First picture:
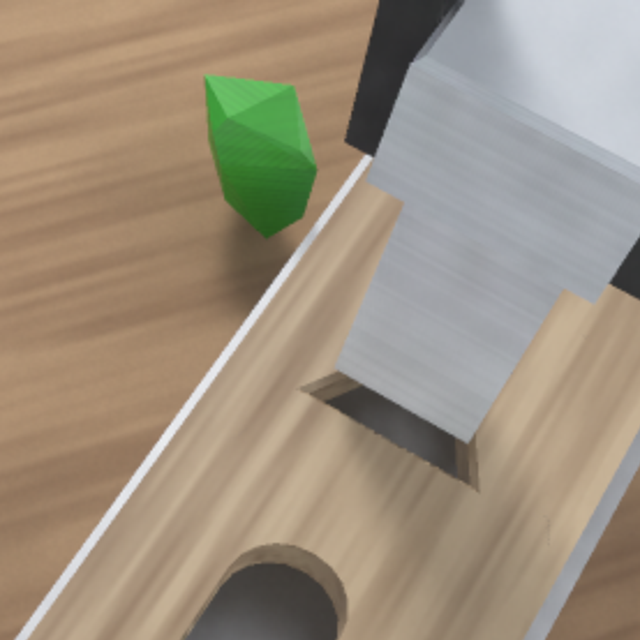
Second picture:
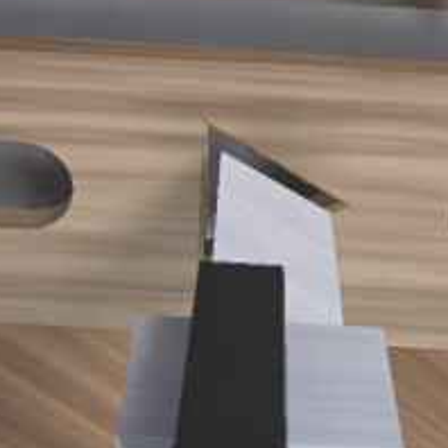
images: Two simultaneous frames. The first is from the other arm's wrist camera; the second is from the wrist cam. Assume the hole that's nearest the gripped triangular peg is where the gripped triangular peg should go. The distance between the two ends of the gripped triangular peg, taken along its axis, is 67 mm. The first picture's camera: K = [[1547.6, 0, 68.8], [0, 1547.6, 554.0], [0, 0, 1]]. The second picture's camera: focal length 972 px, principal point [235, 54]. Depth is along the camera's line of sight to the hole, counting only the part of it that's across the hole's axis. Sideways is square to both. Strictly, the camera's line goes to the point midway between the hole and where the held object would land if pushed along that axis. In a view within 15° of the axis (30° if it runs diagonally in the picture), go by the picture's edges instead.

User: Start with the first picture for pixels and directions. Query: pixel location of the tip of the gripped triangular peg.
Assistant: [419, 376]

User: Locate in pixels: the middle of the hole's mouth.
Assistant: [414, 398]

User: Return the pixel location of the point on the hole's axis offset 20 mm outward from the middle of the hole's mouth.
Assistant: [454, 321]

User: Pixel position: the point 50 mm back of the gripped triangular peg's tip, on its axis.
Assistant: [540, 144]

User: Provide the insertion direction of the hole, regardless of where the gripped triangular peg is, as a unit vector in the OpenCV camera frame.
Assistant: [-0.07, 0.43, 0.90]

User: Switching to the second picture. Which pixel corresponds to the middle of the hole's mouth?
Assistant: [250, 199]

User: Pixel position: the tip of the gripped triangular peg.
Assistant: [256, 207]

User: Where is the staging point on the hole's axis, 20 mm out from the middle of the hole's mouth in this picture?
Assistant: [247, 269]

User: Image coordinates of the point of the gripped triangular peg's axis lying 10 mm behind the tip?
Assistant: [255, 241]

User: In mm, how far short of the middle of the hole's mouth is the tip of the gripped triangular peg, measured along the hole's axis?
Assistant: 3.8 mm

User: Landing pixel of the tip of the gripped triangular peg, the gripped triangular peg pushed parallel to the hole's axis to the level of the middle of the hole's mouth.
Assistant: [256, 195]

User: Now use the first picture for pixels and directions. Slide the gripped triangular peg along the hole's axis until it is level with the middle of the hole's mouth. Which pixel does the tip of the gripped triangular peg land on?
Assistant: [412, 390]

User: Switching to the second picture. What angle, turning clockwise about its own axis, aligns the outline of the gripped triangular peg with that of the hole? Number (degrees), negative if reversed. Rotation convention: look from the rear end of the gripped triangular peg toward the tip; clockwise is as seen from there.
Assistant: 0.0

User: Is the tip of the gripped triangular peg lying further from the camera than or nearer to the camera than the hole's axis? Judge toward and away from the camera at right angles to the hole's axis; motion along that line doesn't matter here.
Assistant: Nearer

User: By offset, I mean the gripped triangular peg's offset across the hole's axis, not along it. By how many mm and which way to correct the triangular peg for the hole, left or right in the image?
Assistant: 1.0 mm left

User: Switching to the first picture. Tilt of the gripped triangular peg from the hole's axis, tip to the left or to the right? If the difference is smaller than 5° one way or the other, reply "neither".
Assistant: neither

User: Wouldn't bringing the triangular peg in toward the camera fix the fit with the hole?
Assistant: Yes

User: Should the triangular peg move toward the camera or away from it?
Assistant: toward
